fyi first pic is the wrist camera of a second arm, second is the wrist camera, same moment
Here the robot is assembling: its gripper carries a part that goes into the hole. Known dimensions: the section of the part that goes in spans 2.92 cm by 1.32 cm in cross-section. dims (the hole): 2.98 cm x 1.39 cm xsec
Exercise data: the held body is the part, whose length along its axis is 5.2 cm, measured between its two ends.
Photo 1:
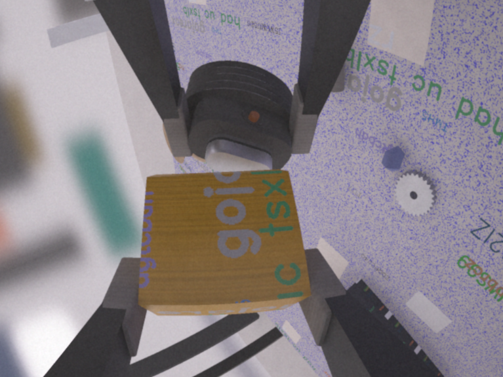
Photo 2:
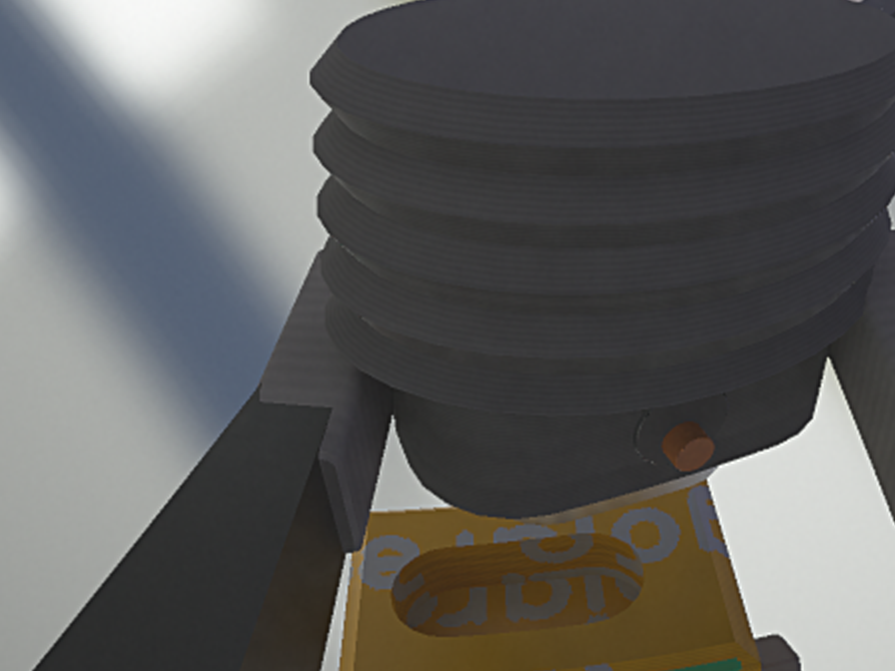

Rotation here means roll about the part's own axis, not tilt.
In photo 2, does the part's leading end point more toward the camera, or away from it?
away

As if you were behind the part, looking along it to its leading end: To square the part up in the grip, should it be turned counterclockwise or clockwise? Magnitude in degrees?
clockwise, 22.6°

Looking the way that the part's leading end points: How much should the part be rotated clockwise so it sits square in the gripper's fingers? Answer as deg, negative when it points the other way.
22.6

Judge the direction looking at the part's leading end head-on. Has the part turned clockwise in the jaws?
yes
